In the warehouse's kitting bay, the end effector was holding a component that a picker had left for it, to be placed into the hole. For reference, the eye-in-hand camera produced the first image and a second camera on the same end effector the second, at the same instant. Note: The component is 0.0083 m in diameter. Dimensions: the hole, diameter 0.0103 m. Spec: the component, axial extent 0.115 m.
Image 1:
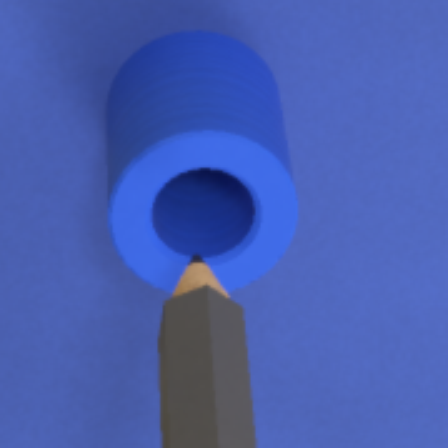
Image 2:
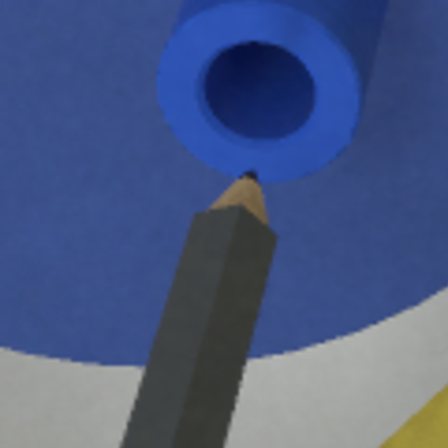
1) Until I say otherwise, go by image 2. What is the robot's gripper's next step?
Shift the component 0.0014 m left and 0.0013 m toward the camera. Then guide it straight in.
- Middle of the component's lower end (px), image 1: (196, 257)
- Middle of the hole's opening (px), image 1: (203, 216)
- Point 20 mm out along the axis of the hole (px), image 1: (213, 325)
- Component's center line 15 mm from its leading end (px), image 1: (202, 346)
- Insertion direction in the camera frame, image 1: [-0.16, -0.38, 0.91]
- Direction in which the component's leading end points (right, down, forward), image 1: [-0.15, -0.39, 0.91]
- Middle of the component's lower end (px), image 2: (251, 173)
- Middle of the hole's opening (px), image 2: (258, 95)
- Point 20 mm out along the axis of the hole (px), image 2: (221, 216)
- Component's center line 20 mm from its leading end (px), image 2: (214, 304)
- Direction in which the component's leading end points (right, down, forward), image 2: [0.17, -0.39, 0.90]
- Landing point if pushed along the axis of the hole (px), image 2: (270, 111)
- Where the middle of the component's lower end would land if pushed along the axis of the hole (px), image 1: (192, 203)

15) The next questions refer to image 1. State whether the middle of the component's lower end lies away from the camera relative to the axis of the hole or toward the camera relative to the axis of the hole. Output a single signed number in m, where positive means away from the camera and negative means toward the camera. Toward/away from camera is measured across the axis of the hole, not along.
-0.0016
